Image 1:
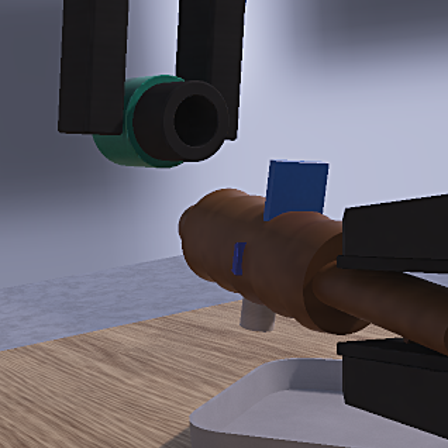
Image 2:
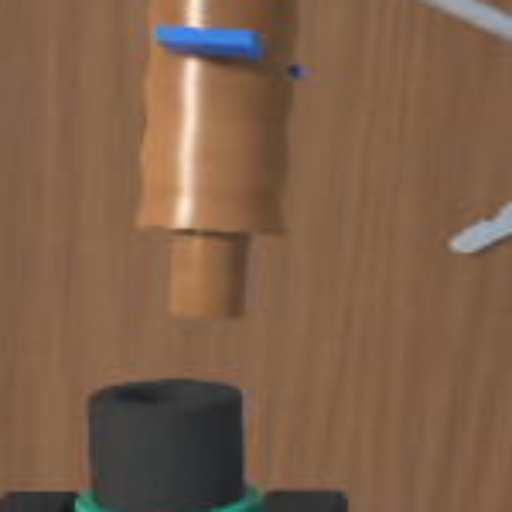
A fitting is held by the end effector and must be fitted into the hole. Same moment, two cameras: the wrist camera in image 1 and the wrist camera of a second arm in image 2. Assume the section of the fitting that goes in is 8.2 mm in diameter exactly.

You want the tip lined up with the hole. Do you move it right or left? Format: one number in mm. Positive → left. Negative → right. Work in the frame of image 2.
+4.6
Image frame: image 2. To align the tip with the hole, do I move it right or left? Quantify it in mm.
Left, 4.6 mm
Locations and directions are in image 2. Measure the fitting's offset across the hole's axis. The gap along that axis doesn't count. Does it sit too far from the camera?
Yes.
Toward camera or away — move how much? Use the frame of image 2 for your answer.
18.2 mm toward the camera.
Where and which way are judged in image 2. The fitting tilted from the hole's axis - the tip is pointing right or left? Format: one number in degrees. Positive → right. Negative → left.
-5
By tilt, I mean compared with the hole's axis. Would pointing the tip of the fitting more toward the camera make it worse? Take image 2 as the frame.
Yes
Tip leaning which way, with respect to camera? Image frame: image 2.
Toward the camera.
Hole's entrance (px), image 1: (196, 121)
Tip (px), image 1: (197, 225)
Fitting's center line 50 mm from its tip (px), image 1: (384, 296)
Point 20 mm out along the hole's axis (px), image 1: (265, 120)
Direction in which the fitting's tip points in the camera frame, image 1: [-0.33, -0.19, 0.92]
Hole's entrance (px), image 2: (165, 392)
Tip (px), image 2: (207, 316)
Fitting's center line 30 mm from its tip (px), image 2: (223, 37)
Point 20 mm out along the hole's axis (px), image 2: (157, 184)
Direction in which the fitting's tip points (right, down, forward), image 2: [-0.06, 1.00, 0.06]
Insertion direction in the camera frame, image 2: [0.02, 0.99, 0.15]
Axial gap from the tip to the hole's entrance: 4.7 mm
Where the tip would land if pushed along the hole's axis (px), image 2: (209, 359)
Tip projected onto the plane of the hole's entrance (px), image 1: (182, 223)
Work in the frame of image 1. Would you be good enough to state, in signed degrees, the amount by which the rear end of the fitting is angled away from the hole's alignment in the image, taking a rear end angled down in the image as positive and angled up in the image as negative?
+6°
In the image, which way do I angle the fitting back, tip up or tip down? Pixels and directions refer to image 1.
Tip down
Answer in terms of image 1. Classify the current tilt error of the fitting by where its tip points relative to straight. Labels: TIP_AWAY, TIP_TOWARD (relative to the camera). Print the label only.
TIP_AWAY
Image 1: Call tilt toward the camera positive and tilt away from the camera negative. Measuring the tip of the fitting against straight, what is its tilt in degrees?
-4°
